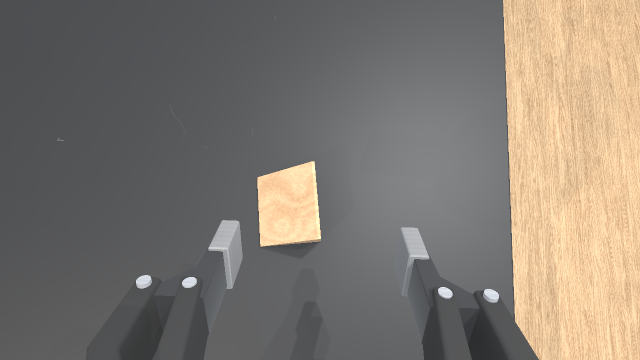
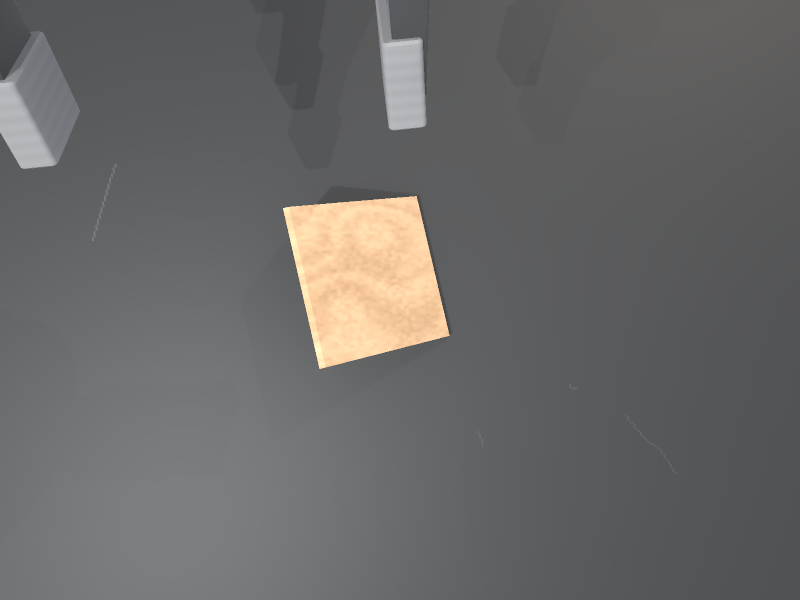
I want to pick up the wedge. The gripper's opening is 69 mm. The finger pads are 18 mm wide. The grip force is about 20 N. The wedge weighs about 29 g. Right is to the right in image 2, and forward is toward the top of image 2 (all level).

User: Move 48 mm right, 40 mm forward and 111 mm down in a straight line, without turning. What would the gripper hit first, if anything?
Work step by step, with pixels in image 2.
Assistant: Path of the gripper's tip: (228, 120) to (428, 103)
Height above the table: 110 mm to -1 mm
After 120 mm, a finger hits the table at (325, 99).
Answer: The table
